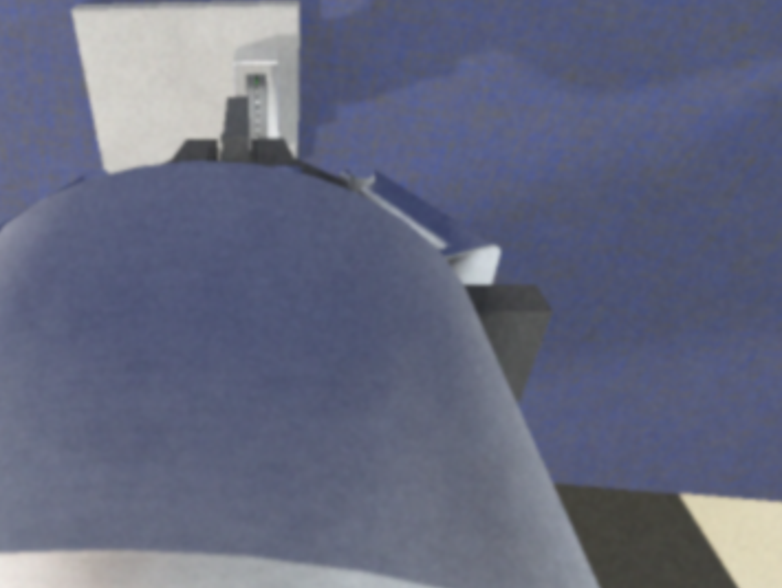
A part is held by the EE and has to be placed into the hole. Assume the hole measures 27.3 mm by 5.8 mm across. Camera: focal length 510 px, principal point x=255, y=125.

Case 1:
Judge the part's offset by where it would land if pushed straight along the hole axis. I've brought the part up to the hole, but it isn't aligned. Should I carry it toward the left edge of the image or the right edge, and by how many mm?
The right edge, 4.4 mm
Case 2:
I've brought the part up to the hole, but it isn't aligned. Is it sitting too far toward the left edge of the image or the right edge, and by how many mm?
The left edge, 4.4 mm
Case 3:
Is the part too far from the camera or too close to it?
Too far from the camera, by 1.6 mm.
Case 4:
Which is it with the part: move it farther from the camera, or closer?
Move it closer to the camera, 1.6 mm.
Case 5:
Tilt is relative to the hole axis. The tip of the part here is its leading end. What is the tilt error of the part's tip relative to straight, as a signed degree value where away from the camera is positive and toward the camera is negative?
+5°
